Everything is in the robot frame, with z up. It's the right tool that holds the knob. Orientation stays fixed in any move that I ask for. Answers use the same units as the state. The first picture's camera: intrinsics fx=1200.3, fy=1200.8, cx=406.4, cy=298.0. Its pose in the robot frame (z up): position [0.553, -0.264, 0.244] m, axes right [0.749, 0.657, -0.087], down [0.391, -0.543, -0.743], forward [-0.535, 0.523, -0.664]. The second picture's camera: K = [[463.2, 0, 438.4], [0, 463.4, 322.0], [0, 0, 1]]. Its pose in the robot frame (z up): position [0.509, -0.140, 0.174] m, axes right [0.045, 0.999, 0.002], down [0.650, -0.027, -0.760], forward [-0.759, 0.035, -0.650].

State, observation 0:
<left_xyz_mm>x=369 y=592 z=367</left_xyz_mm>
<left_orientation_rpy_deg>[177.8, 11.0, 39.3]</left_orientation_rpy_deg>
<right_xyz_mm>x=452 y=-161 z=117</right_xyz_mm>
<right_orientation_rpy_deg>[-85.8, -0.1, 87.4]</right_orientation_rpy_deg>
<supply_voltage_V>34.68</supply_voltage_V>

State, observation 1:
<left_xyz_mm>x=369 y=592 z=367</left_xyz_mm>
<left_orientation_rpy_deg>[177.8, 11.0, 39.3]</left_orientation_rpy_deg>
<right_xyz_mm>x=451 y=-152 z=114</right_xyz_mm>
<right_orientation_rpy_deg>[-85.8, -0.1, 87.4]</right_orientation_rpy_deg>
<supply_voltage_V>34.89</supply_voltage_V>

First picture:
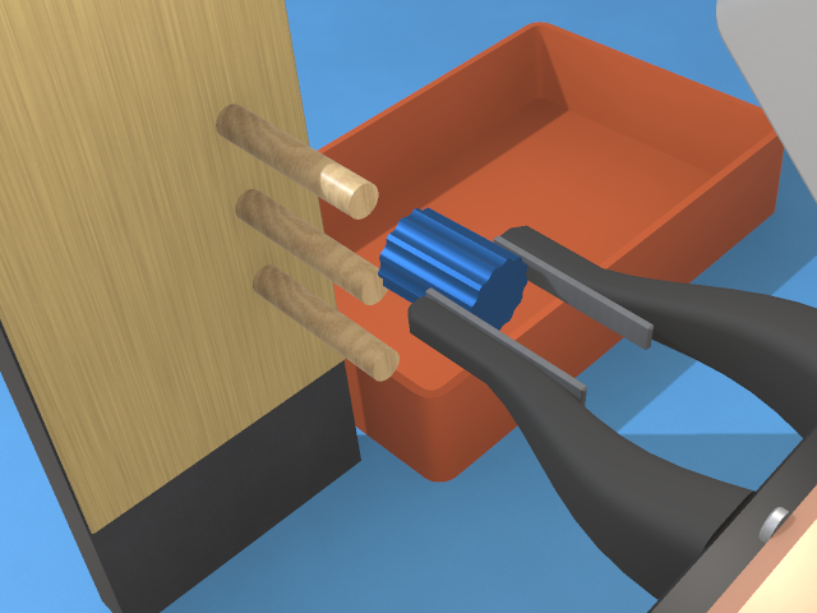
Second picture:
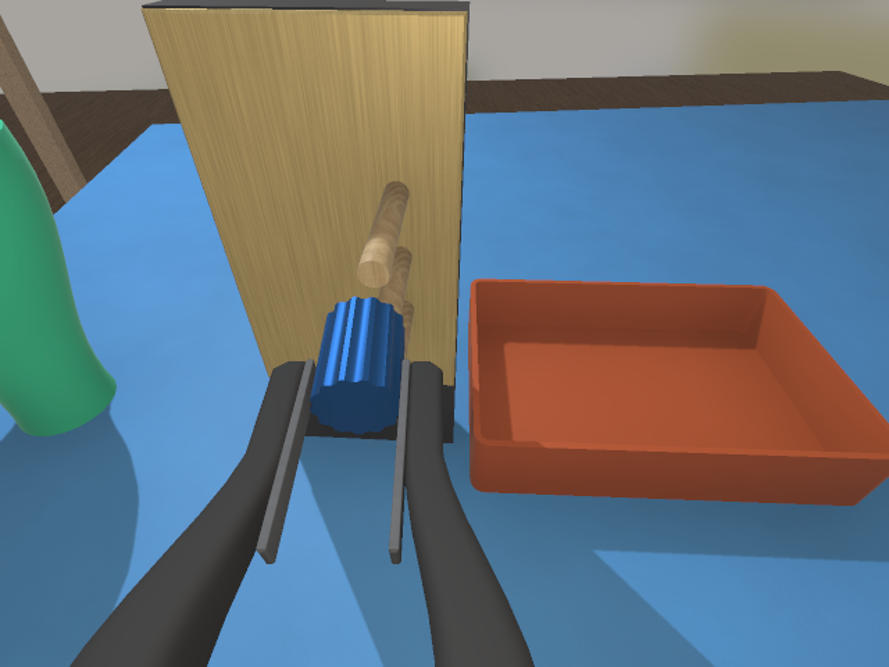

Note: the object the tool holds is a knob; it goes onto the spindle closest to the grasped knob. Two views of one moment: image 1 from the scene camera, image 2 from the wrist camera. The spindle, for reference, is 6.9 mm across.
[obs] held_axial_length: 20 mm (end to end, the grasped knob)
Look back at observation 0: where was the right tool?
x=452 y=-161 z=117

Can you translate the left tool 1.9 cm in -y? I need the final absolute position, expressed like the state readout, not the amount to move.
x=369 y=573 z=367

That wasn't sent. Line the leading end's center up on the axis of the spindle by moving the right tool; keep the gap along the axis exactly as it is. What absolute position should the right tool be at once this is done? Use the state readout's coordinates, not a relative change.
x=451 y=-152 z=119
